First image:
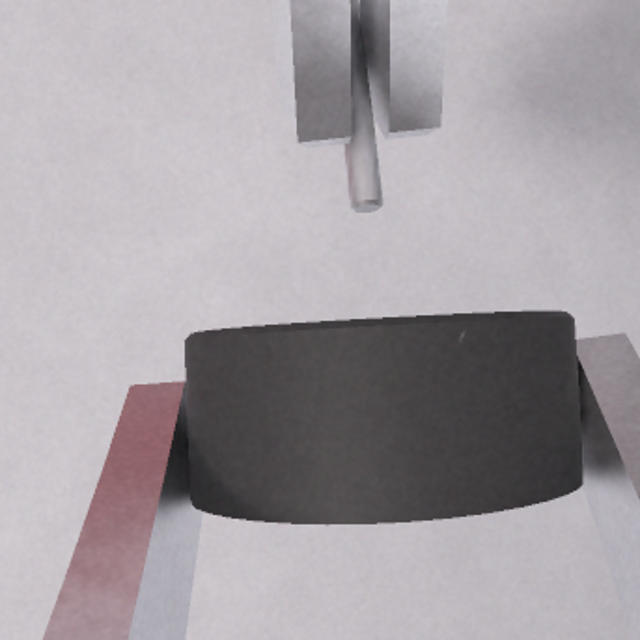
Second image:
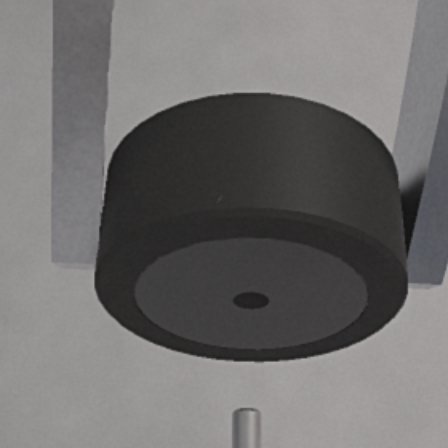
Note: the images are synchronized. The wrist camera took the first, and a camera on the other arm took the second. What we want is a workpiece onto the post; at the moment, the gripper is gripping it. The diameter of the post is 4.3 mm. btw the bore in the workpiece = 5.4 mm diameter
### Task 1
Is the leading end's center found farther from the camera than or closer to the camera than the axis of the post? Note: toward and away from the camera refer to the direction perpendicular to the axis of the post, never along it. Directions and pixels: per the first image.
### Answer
Closer
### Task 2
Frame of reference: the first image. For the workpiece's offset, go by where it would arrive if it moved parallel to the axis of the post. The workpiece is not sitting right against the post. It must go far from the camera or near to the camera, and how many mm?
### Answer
Far from the camera, by 2.8 mm.
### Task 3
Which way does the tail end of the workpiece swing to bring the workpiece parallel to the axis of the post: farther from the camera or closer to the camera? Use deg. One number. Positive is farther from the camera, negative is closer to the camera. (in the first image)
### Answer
-9
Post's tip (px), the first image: [367, 208]
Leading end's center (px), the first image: [379, 326]
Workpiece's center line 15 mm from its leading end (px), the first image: [385, 451]
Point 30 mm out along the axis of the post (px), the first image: [391, 446]
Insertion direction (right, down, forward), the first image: [-0.08, -0.93, 0.35]
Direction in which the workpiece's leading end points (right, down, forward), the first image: [-0.04, -0.98, 0.19]
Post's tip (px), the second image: [246, 410]
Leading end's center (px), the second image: [251, 300]
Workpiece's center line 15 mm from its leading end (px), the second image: [252, 215]
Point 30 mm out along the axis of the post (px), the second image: [246, 219]
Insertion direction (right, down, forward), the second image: [-0.03, 0.95, -0.31]
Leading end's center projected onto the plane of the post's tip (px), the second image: [251, 406]
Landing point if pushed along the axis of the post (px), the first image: [365, 201]
